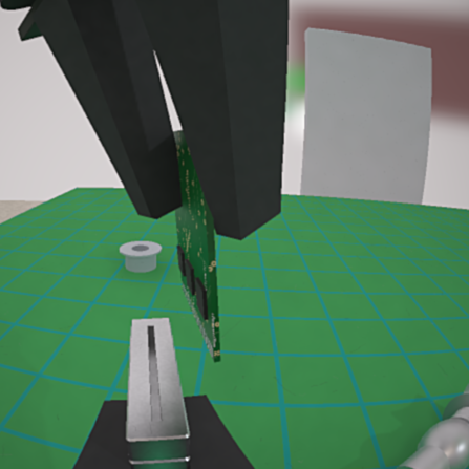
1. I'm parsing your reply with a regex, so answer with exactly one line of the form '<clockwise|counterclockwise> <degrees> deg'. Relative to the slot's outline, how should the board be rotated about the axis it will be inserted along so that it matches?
clockwise 4 deg
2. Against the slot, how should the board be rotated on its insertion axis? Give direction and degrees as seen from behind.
Clockwise 4°
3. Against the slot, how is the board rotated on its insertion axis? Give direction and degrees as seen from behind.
Anticlockwise 4°
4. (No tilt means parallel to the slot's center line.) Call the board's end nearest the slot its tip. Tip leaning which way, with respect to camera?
Away from the camera.
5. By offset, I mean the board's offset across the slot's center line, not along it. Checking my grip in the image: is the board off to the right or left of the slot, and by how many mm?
Right, 13 mm
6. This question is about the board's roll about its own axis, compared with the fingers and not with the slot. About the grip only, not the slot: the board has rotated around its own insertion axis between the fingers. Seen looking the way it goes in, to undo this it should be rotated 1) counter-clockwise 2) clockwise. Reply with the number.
1
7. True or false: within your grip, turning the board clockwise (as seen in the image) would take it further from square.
True
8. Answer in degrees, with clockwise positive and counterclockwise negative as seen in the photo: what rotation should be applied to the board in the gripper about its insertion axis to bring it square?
-27°
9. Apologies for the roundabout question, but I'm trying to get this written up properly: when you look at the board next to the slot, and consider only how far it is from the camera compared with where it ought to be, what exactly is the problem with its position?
It's too far from the camera
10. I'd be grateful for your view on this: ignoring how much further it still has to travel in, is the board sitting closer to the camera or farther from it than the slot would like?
farther
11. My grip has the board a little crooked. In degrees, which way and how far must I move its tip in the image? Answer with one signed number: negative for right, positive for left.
4°
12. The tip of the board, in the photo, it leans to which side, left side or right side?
right
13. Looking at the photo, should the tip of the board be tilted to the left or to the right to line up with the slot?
To the left.
